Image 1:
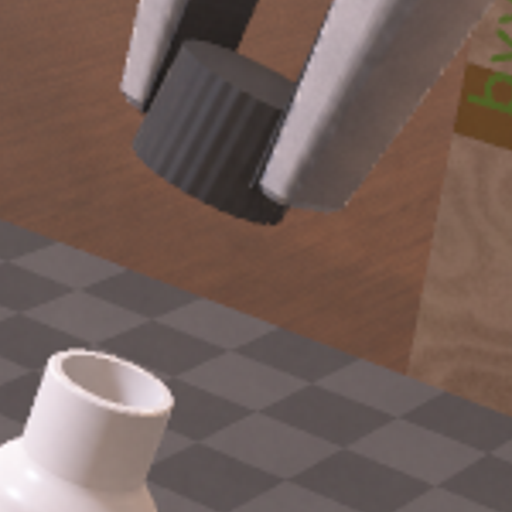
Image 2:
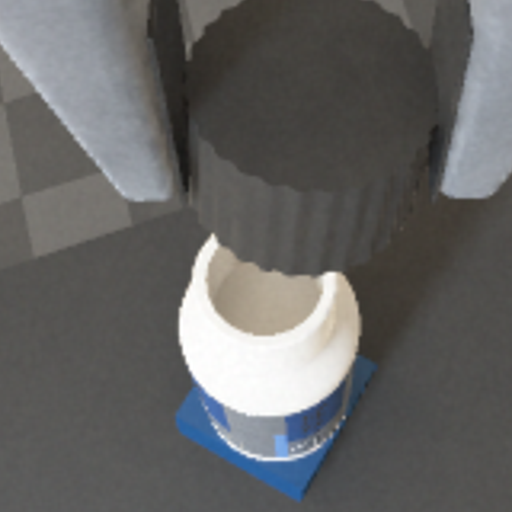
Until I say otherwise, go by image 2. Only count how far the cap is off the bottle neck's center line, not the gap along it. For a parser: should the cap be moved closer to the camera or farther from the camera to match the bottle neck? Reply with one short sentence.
It should be moved farther from the camera.

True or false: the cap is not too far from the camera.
True

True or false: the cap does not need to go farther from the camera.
False

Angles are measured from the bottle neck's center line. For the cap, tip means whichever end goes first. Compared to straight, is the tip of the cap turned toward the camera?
Yes

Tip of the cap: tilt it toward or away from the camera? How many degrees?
Away, 6°

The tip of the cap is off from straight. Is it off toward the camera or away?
toward

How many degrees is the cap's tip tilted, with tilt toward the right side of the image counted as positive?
-4°

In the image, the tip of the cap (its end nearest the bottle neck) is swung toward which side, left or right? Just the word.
left

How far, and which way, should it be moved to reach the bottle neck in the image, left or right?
5.1 mm left

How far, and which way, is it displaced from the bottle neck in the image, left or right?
5.1 mm right
